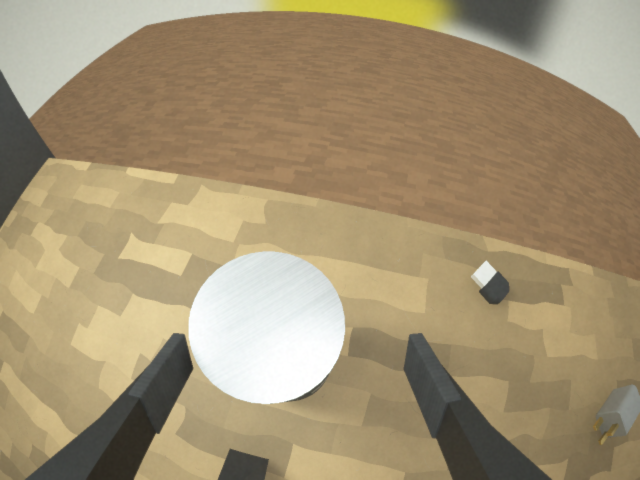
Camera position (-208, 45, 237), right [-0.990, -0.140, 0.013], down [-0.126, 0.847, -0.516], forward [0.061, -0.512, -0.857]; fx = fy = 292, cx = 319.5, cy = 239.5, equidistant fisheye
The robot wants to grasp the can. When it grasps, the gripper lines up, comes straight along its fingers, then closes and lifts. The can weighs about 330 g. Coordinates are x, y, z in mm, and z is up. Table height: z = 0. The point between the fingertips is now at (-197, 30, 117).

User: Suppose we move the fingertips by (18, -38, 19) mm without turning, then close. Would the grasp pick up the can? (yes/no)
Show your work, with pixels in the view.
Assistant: Open fingertips: (163, 248) and (377, 246)
Their height above the table: 136 mm
Way in: clear.
Between the pads: nothing. They close 11 mm short of it.
Answer: no

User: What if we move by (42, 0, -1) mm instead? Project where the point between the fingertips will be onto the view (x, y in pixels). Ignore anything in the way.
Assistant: (201, 338)

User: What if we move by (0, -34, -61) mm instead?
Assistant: (310, 318)

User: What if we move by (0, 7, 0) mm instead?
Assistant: (292, 374)

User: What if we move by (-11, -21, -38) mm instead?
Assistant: (326, 333)
